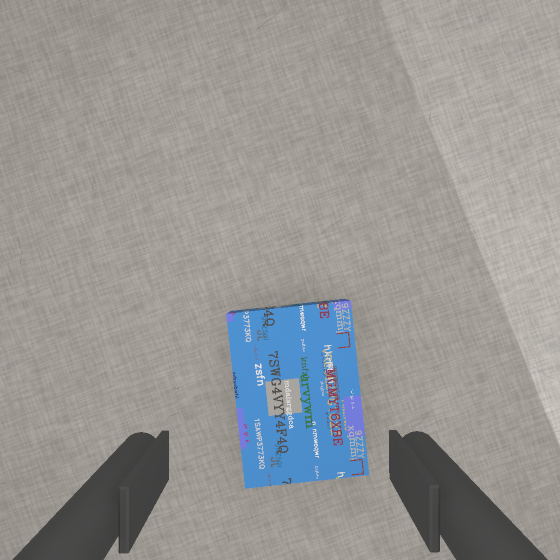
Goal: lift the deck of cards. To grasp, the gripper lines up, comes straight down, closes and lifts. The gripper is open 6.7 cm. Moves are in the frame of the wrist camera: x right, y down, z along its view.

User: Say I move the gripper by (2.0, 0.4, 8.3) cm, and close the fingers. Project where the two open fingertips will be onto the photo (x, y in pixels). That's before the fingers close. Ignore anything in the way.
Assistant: (253, 390) and (383, 390)

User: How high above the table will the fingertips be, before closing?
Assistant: 1.0 cm

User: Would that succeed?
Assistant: No.
